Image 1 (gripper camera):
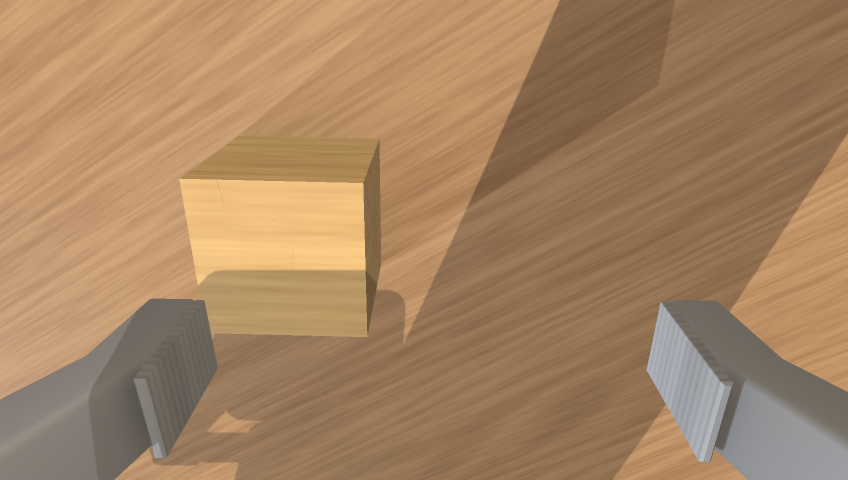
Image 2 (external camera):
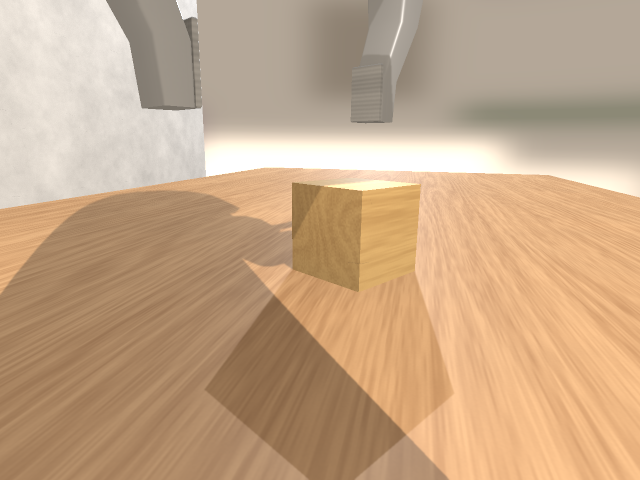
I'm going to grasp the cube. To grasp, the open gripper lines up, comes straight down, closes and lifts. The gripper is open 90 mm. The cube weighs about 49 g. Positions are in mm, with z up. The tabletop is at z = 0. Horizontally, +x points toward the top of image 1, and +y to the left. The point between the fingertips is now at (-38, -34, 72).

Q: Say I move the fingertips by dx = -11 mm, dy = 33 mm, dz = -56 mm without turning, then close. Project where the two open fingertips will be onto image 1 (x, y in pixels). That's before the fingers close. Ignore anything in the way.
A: (178, 258) and (470, 259)

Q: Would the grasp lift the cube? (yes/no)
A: yes

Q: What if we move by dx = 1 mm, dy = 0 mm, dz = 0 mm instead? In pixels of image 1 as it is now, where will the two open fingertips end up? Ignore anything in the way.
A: (209, 330) and (650, 332)
